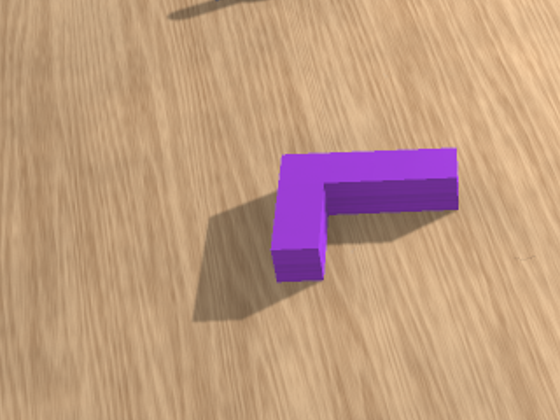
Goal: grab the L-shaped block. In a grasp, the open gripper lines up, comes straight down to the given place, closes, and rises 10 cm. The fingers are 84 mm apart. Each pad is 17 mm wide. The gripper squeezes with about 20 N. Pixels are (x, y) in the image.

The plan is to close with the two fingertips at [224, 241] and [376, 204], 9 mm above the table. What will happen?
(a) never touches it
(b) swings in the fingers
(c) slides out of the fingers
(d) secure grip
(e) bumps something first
e
